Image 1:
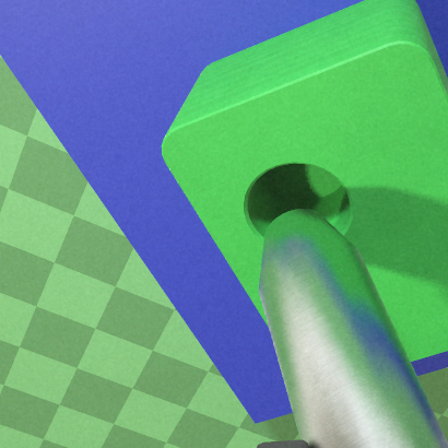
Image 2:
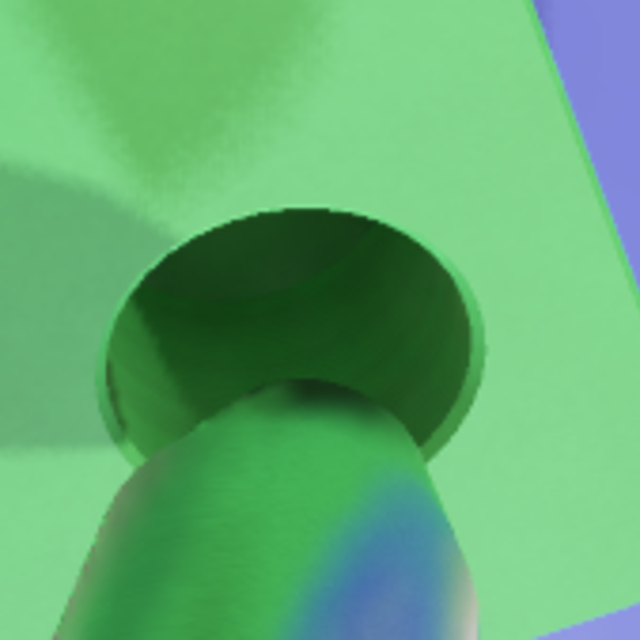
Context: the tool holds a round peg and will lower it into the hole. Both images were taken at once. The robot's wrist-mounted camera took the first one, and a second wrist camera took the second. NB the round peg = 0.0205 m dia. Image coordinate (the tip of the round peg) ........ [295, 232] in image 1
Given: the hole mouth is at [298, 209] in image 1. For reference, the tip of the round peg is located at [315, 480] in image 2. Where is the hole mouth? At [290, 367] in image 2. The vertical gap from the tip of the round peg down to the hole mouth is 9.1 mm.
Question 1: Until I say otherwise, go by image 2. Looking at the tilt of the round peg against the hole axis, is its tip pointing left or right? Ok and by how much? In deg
Right, 16 degrees
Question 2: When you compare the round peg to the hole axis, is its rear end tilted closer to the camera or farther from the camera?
Closer
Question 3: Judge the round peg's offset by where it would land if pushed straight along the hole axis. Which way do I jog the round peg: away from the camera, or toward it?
toward
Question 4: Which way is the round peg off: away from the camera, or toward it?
away
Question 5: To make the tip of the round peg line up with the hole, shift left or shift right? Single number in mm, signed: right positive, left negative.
+0.4
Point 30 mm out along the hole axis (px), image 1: [283, 307]
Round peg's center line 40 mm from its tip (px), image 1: [361, 410]
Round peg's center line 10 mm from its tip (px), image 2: [288, 576]
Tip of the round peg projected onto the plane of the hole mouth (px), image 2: [286, 377]
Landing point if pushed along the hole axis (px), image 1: [299, 207]
